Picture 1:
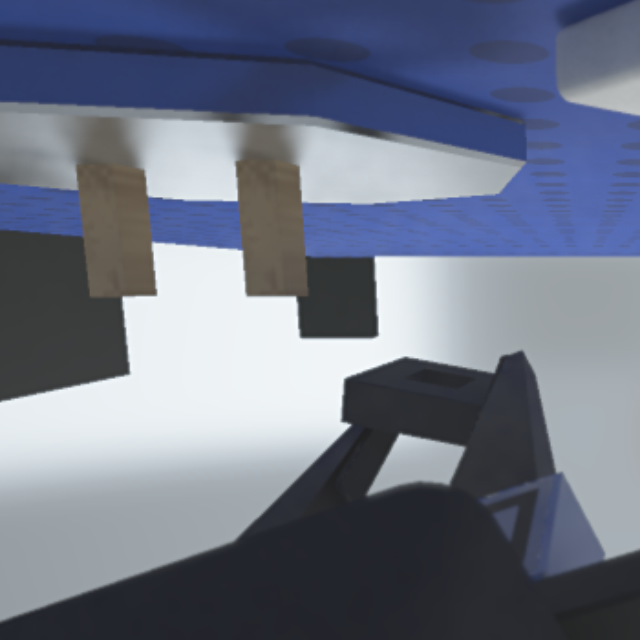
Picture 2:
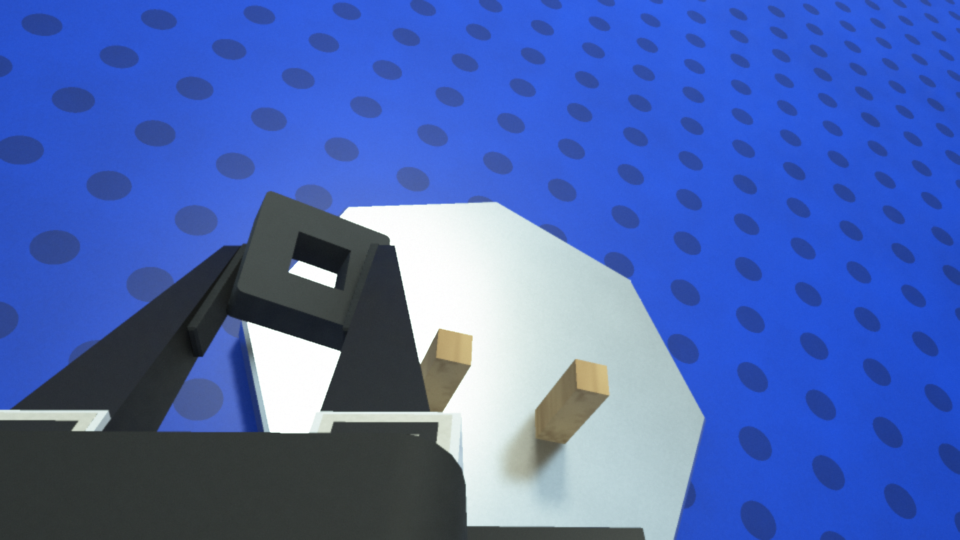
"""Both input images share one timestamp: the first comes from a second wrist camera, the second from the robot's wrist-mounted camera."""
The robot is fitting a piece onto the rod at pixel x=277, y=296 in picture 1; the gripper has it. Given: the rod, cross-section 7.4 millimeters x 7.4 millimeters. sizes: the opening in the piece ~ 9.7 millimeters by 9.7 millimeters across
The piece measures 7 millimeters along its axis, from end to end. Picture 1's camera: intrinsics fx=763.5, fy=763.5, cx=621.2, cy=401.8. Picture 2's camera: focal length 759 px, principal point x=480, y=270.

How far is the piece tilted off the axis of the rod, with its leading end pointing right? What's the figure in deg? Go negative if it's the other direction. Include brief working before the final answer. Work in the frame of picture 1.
Leading end at x=440, y=378
10 mm back along its center line: x=435, y=433
If it were straight, that would be at x=443, y=435
The difference has a component of 7.4 px left
At about 5.89 px/mm, that's 7.4 / 5.89 = 1.3 mm
Its tail end leans asin(1.3 / 10) = 7° that way, so its leading end points right
=> 7
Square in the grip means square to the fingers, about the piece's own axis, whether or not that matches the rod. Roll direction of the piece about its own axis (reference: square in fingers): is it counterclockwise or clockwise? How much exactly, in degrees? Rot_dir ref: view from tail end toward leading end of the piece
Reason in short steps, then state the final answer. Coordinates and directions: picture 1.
Across its leading end, its midline runs from x=375, y=365 to x=507, y=391
Square in the fingers, that would run from x=375, y=366 to x=507, y=390
So it's rolled about 0°
=> 0°
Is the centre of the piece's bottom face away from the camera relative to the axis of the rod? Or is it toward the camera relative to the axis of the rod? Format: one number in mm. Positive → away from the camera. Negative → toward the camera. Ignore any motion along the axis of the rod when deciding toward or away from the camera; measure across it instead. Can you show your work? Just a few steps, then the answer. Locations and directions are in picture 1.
Picture 1: leading end at x=440, y=378, rod at x=277, y=296
Picture 2: leading end at x=306, y=285, rod at x=454, y=346
Let g be the gap along the axis, d the offset away from picture 1's camera, and s the offset to the right in picture 1
s ≈ 26.3 mm
In picture 1 it looks 14.1 mm out along the axis: 1.0 g - 0.02 d = 14.1
In picture 2 it looks -3.4 mm out along the axis: 0.61 g + 0.79 d + 0.09 s = -3.4
Solving: g = 13.7 mm, d = -17.9 mm
=> -17.9
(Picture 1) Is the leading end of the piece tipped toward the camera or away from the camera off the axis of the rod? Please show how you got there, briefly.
Leading end at x=440, y=378
10 mm back along its center line: x=435, y=433
If it were straight, that would be at x=443, y=435
The difference has a component of 1.5 px away from the camera
At about 1.24 px/mm, that's 1.5 / 1.24 = 1.2 mm
Its tail end leans asin(1.2 / 10) = 7° that way, so its leading end points toward the camera
=> Toward
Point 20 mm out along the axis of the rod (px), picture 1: x=285, y=406
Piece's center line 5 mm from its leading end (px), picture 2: x=316, y=268
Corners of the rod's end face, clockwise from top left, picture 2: x=438, y=327, x=473, y=335, x=471, y=365, x=436, y=357
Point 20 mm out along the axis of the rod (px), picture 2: x=487, y=287
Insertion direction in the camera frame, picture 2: [-0.32, 0.61, 0.72]
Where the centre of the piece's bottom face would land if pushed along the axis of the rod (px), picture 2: x=295, y=328
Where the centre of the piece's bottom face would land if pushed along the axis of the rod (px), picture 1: x=437, y=297
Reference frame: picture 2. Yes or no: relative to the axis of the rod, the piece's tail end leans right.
Yes
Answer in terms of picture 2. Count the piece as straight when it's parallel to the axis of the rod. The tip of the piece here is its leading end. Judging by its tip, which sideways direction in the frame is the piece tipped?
Left
